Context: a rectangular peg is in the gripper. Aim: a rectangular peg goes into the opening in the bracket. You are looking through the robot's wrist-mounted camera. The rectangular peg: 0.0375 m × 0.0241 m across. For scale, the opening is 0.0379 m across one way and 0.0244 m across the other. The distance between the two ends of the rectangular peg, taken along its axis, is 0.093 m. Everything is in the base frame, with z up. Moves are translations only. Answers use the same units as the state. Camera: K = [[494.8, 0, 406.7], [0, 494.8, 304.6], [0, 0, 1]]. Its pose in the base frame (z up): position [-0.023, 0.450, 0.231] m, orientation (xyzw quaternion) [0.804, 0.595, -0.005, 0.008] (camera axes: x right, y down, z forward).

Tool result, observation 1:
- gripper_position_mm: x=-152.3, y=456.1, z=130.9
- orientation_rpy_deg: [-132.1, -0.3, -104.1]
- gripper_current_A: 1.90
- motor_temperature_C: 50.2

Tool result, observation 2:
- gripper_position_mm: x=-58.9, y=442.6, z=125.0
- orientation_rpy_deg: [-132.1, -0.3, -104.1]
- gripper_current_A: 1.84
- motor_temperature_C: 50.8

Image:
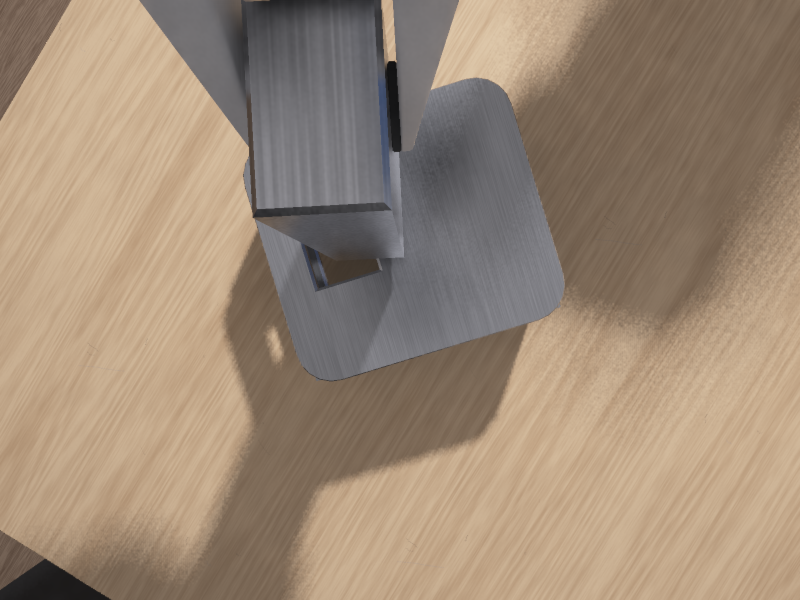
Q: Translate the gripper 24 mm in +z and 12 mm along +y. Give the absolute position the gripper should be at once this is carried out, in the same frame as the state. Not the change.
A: x=-58.9, y=454.6, z=149.0
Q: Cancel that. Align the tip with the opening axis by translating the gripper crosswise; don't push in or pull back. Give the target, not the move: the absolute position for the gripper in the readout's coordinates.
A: x=-55.9, y=427.4, z=125.0
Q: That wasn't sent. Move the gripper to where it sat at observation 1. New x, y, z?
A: x=-152.3, y=456.1, z=130.9
